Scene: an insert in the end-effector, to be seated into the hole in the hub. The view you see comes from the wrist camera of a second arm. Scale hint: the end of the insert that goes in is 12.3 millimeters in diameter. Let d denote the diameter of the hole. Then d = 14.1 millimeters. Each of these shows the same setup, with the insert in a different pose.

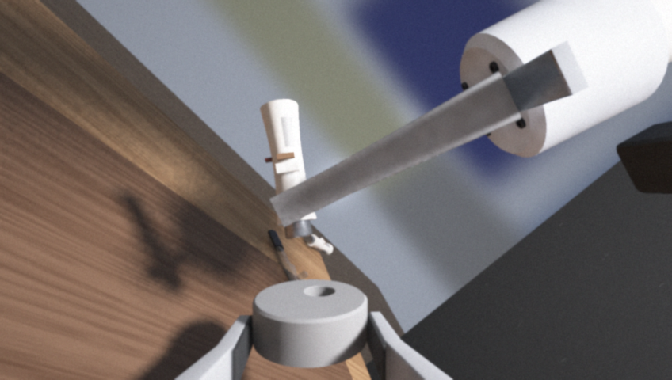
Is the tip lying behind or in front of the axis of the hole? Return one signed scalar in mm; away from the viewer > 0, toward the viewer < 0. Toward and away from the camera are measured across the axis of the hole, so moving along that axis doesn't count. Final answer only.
1.5
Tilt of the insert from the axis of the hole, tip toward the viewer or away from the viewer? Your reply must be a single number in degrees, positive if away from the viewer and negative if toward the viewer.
-12
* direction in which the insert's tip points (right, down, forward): [0.17, 0.98, -0.14]
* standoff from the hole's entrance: 25.1 mm

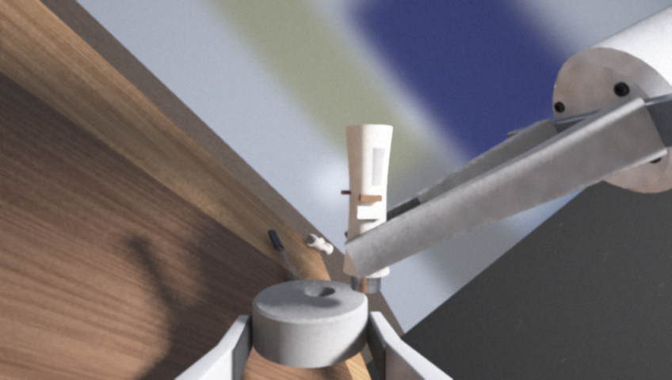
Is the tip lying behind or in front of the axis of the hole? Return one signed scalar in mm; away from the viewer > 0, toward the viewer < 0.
-22.5
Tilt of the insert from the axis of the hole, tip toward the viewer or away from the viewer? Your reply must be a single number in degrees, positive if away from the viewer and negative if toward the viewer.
0
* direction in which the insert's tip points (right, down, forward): [-0.01, 1.00, 0.07]
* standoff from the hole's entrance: 9.2 mm

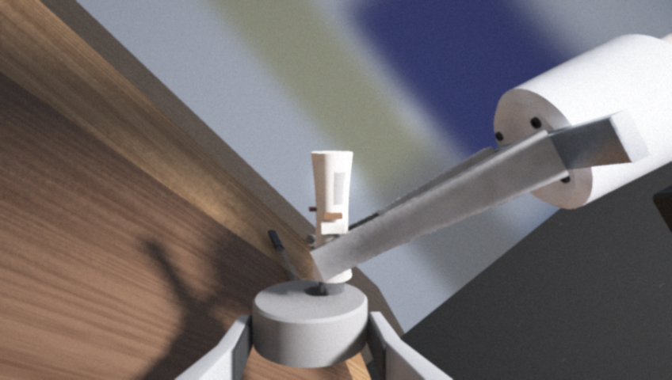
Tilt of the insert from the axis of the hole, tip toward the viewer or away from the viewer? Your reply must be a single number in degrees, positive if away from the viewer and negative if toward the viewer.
5
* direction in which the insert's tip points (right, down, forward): [0.00, 0.99, 0.15]
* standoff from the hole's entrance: 0.7 mm

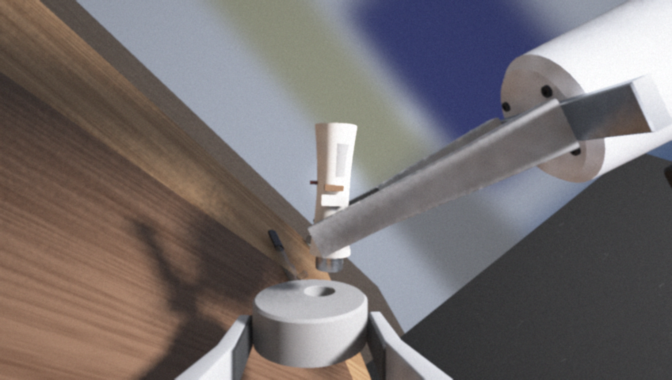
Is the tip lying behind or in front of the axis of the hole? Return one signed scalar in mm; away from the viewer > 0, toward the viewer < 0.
-5.1
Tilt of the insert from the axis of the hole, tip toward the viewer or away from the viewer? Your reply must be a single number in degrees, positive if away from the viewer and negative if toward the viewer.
1
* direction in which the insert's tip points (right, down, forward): [-0.05, 1.00, 0.08]
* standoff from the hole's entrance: 12.1 mm

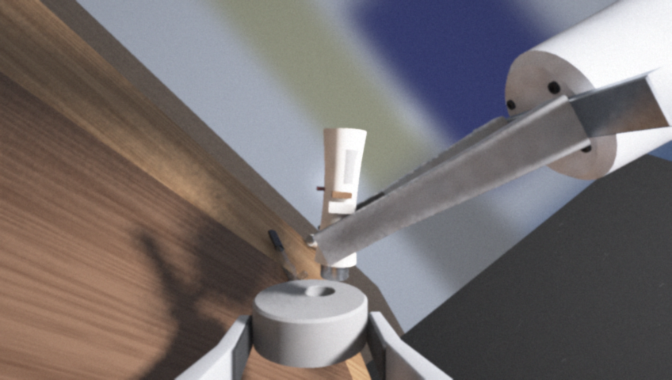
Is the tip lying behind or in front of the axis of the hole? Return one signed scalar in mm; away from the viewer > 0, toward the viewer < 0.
-9.1
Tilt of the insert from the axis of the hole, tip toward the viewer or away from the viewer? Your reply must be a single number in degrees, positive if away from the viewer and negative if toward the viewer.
1
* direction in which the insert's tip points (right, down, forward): [-0.07, 0.99, 0.08]
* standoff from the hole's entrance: 9.5 mm
